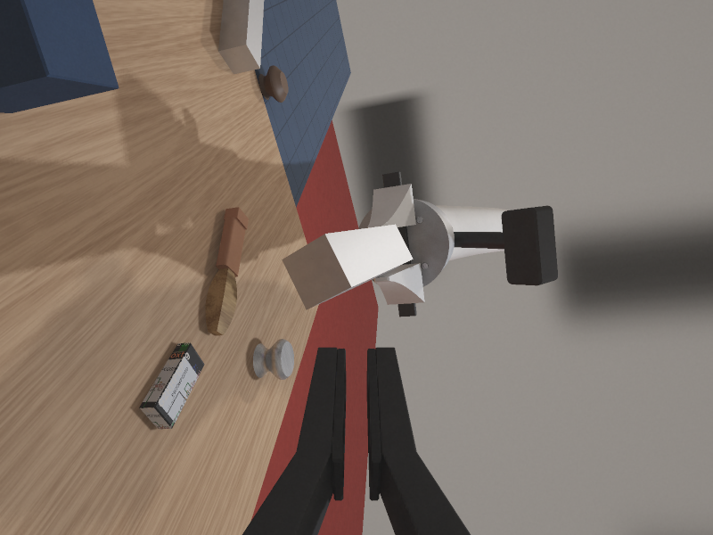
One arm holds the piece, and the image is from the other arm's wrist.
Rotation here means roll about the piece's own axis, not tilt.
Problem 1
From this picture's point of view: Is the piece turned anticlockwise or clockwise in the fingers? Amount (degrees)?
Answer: 21 deg anticlockwise
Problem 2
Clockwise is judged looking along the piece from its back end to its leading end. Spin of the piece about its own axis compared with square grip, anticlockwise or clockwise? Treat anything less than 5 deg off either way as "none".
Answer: Clockwise
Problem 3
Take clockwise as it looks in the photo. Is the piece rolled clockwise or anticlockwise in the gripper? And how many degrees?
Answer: 21 deg anticlockwise
